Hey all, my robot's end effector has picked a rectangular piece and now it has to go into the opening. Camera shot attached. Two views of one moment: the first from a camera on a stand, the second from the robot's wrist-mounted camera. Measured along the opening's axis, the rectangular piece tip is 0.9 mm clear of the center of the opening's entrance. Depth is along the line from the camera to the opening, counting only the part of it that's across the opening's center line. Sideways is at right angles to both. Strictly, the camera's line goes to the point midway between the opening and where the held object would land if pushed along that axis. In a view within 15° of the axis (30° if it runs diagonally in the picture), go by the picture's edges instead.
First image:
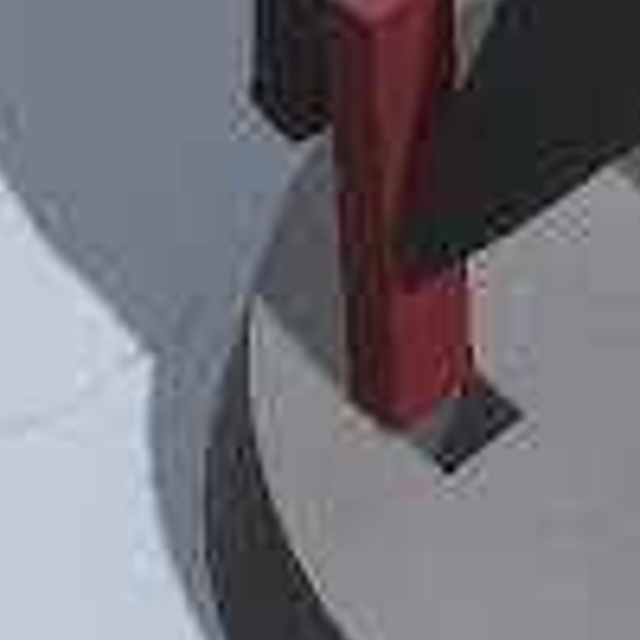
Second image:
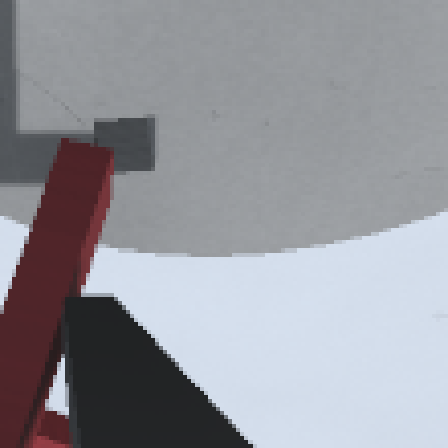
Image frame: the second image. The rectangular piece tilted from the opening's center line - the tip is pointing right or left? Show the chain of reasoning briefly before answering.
Tip at [87, 168]
20 mm back along its center line: [23, 359]
If it were straight, that would be at [108, 365]
The difference has a component of 83.4 px left
At about 12.67 px/mm, that's 83.4 / 12.67 = 6.6 mm
Its tail end leans asin(6.6 / 20) = 19° that way, so its tip points right
Final answer: Right
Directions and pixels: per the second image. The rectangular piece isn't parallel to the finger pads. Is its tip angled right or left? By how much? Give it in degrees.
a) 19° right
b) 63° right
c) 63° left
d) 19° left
a
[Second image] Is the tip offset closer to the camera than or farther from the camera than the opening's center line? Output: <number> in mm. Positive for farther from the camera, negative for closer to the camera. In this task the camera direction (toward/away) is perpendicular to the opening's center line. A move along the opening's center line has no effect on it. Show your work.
The second image: tip at [87, 168], opening at [125, 146]
The first image: tip at [411, 390], opening at [458, 419]
Let g be the gap along the axis, d the offset away from the second image's camera, and s the offset to the right in the second image
s ≈ -3.5 mm
In the second image it looks 1.4 mm out along the axis: 0.79 g + 0.61 d + 0.01 s = 1.4
In the first image it looks 0.8 mm out along the axis: 0.57 g - 0.75 d - 0.33 s = 0.8
Solving: g = 0.9 mm, d = 1.2 mm
Final answer: +1.2
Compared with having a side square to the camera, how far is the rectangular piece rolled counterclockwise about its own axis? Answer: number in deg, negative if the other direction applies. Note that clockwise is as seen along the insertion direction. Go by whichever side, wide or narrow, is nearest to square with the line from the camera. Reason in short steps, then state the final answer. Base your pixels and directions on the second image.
Across its tip, its midline runs from [61, 162] to [113, 173]
Square to the camera, that would run from [61, 159] to [112, 176]
So it's rolled about 10° counterclockwise
Final answer: +10
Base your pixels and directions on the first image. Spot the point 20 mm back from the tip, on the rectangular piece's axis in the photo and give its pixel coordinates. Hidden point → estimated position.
[398, 166]
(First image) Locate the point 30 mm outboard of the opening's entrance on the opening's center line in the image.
[553, 164]
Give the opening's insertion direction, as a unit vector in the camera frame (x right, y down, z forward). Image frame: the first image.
[-0.04, 0.39, 0.92]
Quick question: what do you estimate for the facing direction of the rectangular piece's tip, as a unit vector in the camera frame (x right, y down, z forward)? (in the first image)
[0.18, 0.60, 0.78]
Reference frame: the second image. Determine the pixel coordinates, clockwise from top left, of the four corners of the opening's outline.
[94, 121], [155, 116], [154, 170], [95, 175]
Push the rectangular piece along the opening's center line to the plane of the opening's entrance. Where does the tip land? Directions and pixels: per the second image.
[86, 159]
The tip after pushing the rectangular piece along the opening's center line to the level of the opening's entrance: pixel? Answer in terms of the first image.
[409, 398]
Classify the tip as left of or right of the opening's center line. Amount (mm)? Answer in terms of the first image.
3.6 mm left
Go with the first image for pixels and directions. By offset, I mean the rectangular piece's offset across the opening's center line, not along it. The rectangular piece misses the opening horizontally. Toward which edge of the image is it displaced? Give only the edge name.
left
